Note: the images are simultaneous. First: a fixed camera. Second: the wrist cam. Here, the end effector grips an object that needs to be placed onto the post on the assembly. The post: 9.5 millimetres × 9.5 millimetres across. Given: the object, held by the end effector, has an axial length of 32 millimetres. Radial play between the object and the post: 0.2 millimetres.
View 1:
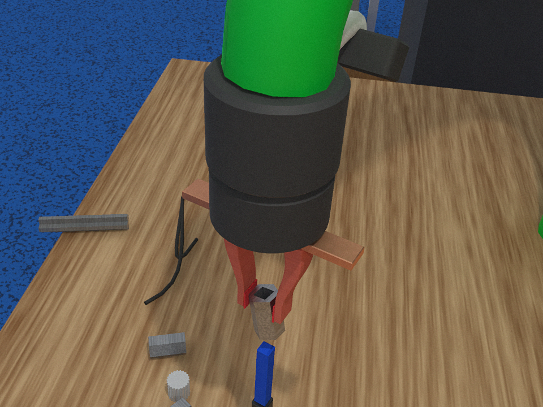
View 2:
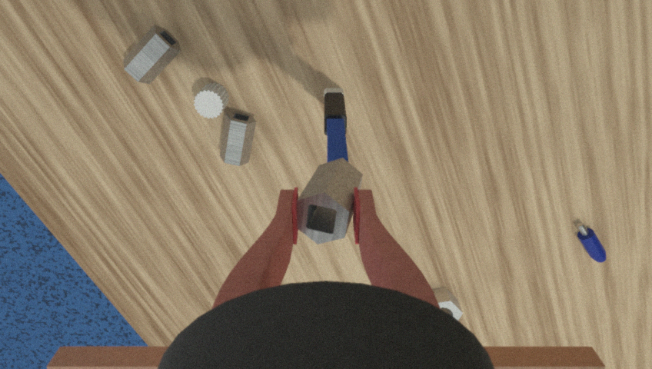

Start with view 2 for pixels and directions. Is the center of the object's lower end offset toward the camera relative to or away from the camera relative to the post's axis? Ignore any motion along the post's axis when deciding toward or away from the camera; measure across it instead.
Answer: toward

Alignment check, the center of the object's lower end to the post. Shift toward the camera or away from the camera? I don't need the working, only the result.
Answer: away

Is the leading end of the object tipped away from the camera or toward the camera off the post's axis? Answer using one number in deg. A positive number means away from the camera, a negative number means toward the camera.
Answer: +3

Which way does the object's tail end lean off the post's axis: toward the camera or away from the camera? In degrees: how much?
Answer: toward, 3°

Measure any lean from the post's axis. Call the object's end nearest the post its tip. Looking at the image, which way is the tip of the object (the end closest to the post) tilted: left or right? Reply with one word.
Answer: right

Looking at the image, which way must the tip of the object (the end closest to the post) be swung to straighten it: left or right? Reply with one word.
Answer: left

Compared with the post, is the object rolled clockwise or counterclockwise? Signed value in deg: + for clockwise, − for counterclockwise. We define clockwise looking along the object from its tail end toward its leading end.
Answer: +7
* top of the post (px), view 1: (266, 347)
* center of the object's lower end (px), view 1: (269, 330)
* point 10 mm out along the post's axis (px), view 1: (266, 337)
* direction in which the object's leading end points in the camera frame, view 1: [0.12, 0.86, 0.50]
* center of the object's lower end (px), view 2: (339, 180)
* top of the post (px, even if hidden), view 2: (338, 174)
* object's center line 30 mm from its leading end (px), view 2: (322, 216)
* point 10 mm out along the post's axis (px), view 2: (338, 185)
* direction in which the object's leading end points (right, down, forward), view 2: [0.22, -0.42, 0.88]
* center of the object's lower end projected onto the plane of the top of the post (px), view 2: (338, 167)
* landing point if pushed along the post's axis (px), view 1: (268, 343)
